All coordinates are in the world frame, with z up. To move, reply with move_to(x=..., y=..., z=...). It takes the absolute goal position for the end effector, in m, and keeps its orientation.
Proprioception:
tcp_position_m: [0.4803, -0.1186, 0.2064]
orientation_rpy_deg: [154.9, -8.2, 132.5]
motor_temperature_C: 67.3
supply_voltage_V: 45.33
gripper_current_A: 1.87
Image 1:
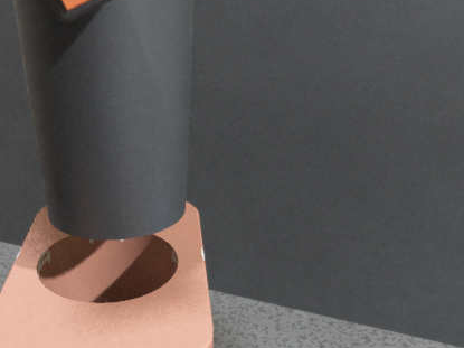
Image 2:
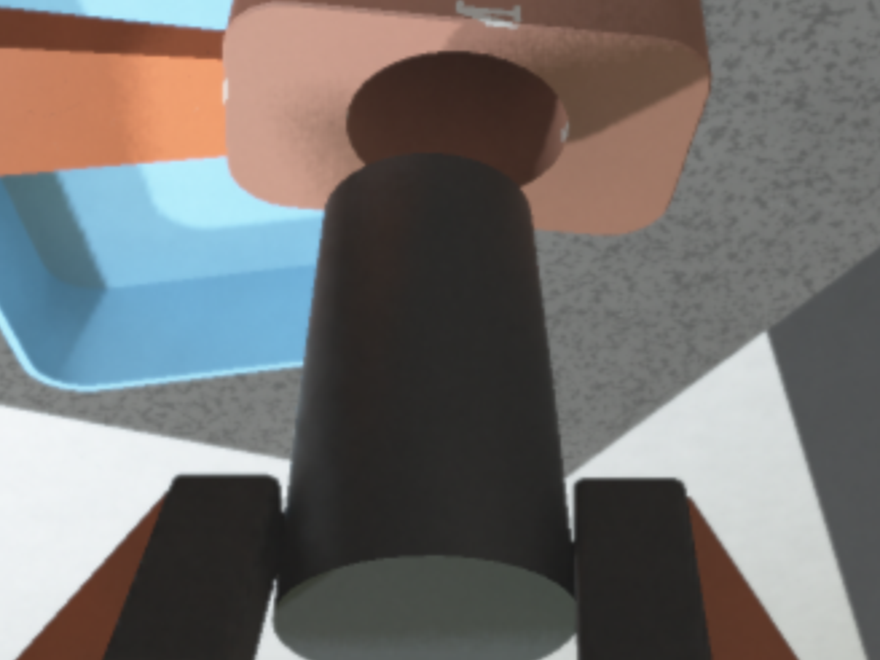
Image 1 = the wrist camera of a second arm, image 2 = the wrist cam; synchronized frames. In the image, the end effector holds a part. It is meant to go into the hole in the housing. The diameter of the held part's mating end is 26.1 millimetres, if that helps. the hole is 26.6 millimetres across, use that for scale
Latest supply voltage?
45.33 V
